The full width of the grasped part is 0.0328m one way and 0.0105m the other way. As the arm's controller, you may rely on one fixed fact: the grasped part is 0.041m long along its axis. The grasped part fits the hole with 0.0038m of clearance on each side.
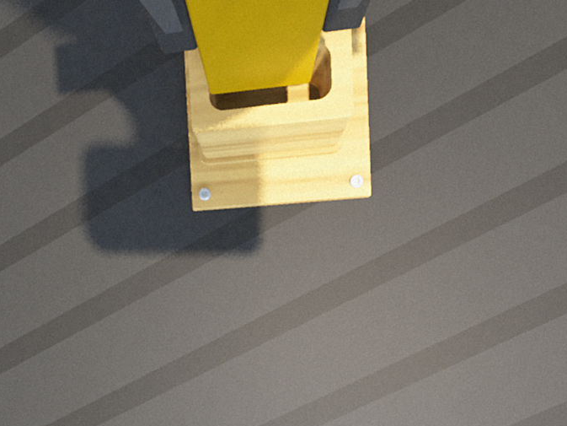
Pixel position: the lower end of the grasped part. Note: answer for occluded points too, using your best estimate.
(258, 73)
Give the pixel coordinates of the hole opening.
(268, 77)
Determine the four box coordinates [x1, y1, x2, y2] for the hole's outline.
[206, 41, 332, 112]
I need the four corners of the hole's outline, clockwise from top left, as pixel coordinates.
(206, 57), (330, 41), (332, 98), (209, 112)
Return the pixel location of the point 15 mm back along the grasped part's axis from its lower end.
(258, 39)
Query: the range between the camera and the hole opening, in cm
13.4 cm
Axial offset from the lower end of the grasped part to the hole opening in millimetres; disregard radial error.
1.2 mm
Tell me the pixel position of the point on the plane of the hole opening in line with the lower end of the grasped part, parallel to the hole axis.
(258, 75)
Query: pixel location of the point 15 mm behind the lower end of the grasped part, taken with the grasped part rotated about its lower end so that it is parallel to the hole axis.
(257, 39)
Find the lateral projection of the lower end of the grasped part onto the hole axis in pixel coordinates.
(268, 74)
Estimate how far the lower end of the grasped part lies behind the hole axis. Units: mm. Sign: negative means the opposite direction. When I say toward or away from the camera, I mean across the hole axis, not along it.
0.8
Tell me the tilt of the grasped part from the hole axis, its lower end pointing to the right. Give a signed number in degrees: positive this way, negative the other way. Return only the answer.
0
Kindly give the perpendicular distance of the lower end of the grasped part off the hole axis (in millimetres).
3.4
